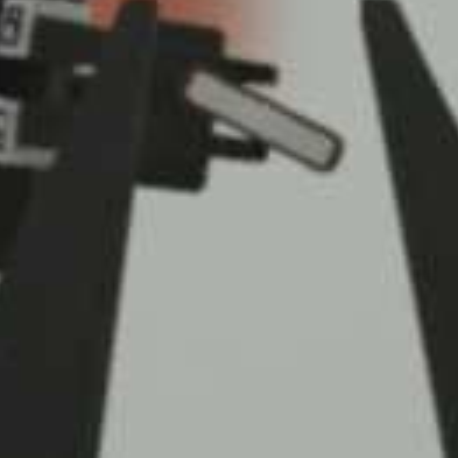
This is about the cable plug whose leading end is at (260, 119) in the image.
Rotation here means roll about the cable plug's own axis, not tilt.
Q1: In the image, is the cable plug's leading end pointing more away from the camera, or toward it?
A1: Toward
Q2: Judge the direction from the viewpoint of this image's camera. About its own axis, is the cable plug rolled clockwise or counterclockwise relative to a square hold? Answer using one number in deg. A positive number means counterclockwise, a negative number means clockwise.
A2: -19.5
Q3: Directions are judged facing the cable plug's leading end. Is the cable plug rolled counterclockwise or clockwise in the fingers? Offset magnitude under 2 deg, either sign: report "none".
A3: Clockwise
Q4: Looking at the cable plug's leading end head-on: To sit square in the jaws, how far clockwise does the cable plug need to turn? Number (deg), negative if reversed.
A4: -19.5
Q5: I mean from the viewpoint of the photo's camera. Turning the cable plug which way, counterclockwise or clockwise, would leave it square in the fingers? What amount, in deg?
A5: 19.5 deg counterclockwise
